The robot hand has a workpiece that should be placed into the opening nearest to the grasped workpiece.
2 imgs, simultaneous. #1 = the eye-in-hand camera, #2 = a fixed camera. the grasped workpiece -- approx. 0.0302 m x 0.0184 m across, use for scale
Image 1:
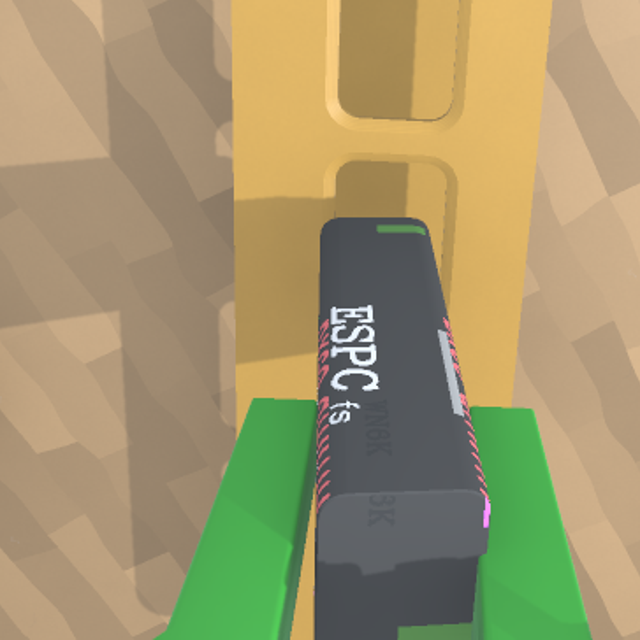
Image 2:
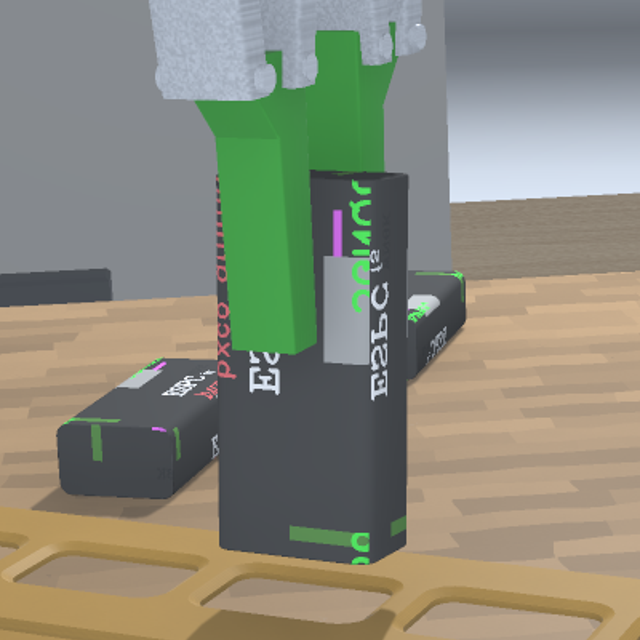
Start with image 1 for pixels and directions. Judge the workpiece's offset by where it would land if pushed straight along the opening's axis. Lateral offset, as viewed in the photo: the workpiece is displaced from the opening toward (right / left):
Left
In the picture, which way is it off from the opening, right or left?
left
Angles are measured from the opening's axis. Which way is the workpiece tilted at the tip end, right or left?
Left
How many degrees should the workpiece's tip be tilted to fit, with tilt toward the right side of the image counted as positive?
5.7°
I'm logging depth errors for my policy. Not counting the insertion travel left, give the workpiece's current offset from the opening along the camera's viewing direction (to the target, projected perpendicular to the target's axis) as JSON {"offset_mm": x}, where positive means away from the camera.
{"offset_mm": 4.9}
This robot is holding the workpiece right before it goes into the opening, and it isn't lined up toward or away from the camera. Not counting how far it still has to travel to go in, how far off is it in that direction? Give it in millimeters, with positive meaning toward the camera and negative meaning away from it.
-4.9 mm
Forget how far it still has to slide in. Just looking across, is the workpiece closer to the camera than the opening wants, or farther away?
farther away
